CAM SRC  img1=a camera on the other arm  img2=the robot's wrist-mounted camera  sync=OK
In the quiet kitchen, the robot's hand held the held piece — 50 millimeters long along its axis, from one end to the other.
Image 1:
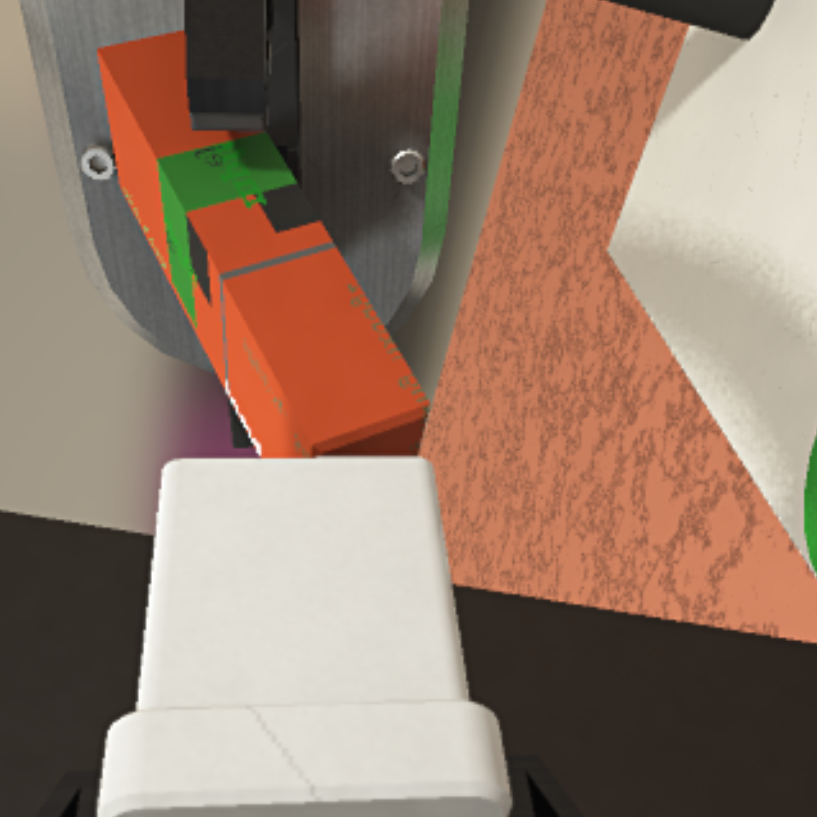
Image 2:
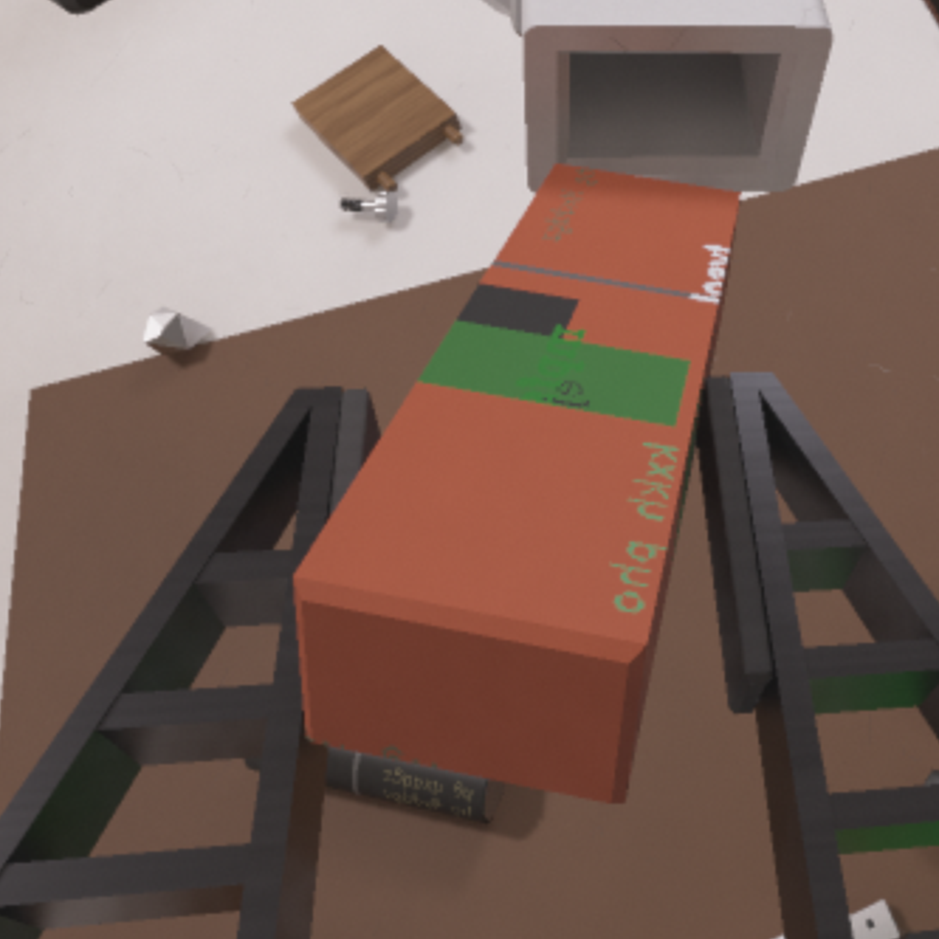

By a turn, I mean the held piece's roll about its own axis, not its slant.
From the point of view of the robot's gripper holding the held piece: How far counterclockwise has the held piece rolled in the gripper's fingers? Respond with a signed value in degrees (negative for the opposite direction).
-4
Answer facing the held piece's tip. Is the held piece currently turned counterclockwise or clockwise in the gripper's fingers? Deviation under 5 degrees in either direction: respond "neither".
neither
